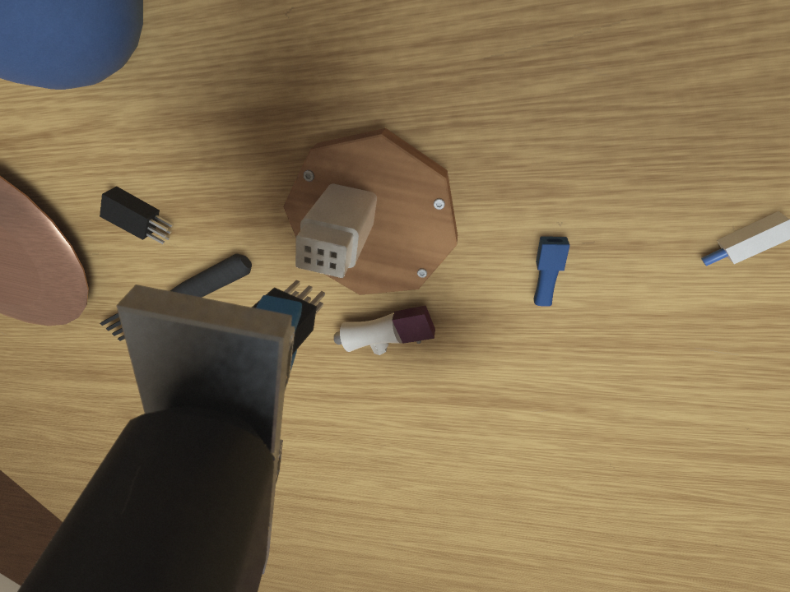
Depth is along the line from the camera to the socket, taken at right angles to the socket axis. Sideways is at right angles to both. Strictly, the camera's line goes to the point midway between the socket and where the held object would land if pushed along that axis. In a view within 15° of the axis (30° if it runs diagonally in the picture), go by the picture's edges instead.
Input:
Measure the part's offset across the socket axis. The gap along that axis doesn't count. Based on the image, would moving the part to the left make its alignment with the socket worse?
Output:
No

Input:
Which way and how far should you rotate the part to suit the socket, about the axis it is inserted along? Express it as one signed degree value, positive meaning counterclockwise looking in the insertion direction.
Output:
+3.9°

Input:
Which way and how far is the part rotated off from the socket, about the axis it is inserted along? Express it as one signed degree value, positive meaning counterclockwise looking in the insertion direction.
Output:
-3.9°

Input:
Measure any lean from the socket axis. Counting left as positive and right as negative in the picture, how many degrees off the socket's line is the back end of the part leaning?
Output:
10.8°

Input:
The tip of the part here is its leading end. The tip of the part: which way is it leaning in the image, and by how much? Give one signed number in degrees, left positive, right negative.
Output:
-10.8°

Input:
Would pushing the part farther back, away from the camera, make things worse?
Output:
Yes

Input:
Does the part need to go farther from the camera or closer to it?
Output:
Closer to the camera, by 3.7 mm.
